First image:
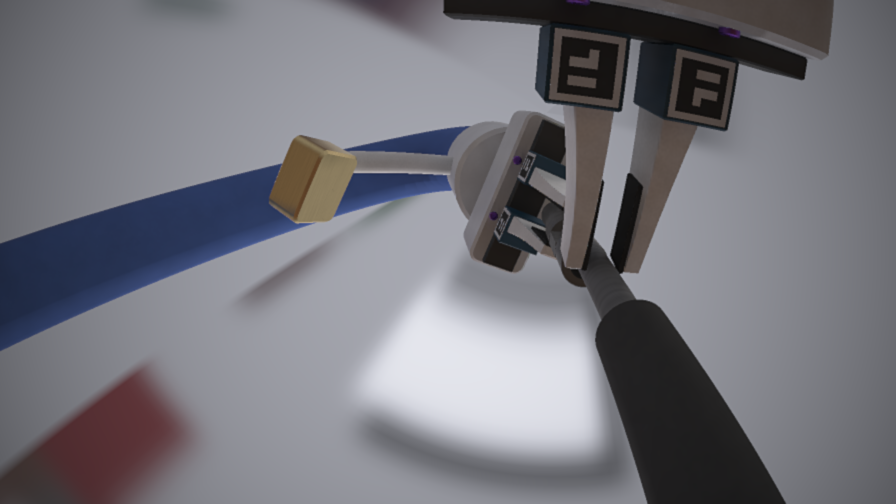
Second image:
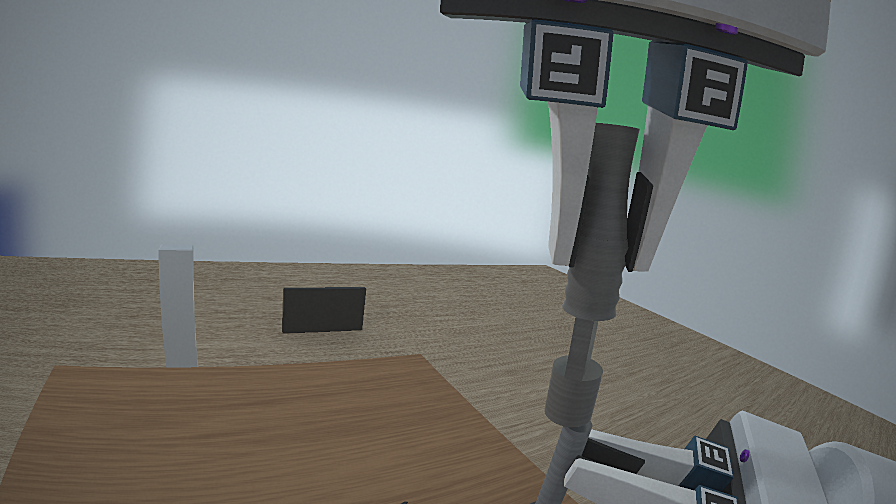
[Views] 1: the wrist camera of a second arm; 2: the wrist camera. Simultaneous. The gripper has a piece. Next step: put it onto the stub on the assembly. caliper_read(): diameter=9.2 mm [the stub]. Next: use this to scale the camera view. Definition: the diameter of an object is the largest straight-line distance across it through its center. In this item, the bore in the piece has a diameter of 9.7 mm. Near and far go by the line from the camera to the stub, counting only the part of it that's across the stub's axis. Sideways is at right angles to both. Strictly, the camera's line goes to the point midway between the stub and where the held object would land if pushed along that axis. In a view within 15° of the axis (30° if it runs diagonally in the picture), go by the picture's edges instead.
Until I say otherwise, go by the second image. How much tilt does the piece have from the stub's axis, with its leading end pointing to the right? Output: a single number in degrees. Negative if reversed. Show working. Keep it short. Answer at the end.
Leading end at (567, 413)
50 mm back along its center line: (597, 262)
If it were straight, that would be at (608, 265)
The difference has a component of 12.0 px to the left
At about 3.62 px/mm, that's 12.0 / 3.62 = 3.3 mm
Its rear end leans asin(3.3 / 50) = 4° that way, so its leading end points to the right
So: 4

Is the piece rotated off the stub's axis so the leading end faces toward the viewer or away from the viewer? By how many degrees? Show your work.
If it were straight, the piece would be seen about 54° from end-on
It's seen about 55° from end-on
Its rear end leans 55 - 54 = 1° away from the viewer, so its leading end points toward the viewer
So: Toward, 1 degree

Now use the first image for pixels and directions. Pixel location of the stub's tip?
(587, 254)

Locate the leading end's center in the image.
(584, 264)

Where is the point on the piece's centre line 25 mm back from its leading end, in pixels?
(573, 245)

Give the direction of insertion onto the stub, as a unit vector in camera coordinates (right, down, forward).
[-0.11, 0.32, -0.94]

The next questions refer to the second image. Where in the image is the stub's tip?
(578, 423)

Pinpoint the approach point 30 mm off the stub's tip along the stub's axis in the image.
(604, 343)

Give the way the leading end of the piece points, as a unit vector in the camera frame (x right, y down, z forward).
[-0.06, 0.96, 0.27]

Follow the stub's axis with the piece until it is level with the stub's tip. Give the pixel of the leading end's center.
(566, 419)

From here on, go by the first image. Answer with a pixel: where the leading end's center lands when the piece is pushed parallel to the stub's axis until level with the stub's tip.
(586, 267)

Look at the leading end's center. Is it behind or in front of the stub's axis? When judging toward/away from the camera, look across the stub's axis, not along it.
Behind

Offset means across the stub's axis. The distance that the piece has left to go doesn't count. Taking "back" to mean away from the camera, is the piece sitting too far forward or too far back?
too far back
